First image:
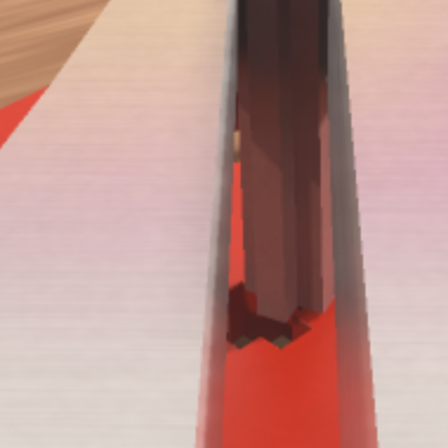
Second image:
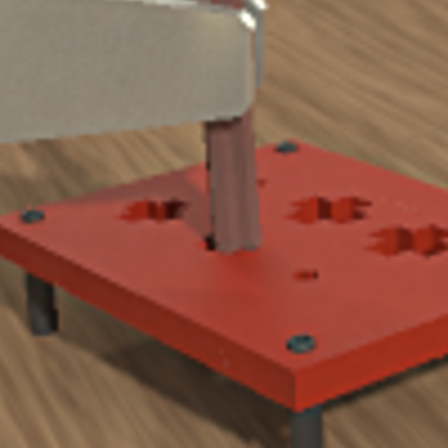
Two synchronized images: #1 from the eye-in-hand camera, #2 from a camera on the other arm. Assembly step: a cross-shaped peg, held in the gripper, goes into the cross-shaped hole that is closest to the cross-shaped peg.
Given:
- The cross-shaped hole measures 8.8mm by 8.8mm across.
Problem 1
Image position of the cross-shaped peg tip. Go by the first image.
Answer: x=290, y=293
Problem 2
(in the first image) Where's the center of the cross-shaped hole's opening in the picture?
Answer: x=261, y=314
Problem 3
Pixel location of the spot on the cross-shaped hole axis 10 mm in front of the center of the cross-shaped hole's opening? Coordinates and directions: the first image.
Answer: x=259, y=220
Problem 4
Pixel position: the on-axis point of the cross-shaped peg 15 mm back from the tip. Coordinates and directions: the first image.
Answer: x=286, y=154
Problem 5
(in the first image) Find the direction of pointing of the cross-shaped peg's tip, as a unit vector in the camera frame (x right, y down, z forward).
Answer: [0.02, 0.91, 0.41]
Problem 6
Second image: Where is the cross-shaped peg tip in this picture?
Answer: x=238, y=245
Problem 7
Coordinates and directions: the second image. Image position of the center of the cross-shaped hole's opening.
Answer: x=225, y=241
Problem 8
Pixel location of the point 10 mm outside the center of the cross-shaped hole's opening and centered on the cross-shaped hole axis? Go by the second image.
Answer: x=221, y=183
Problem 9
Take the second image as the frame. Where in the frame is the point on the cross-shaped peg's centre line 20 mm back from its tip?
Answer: x=228, y=126
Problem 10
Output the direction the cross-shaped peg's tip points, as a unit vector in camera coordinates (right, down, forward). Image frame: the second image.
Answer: [0.05, 0.95, 0.30]
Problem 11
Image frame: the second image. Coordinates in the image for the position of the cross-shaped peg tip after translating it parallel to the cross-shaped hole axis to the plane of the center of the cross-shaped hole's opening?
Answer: x=238, y=246
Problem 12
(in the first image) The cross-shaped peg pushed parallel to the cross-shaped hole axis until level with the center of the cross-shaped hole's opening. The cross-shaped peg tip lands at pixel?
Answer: x=290, y=295
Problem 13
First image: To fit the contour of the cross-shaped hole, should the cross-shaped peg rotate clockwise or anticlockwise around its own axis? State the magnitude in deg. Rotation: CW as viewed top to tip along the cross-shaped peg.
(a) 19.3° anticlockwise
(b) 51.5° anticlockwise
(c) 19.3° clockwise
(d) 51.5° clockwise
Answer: c
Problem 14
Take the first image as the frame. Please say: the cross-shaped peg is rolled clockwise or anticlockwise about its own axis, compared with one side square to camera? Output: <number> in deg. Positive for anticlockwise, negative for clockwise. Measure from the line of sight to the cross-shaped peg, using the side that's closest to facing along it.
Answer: -27.1
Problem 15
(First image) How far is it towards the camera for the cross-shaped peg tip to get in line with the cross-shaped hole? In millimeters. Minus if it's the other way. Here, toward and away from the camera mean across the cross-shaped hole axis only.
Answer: +3
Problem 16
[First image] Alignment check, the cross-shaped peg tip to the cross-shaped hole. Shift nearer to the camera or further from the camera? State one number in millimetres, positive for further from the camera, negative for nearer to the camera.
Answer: -3
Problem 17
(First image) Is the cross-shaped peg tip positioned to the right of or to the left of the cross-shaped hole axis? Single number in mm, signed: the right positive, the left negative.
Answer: +3
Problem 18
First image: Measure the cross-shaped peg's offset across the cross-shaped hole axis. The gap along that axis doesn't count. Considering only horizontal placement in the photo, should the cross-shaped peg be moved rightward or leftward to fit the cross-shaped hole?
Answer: It should be moved leftward.
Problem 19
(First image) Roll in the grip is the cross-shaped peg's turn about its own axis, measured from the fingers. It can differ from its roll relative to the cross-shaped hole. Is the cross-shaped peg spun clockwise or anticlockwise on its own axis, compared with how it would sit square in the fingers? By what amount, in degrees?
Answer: 26.3° clockwise
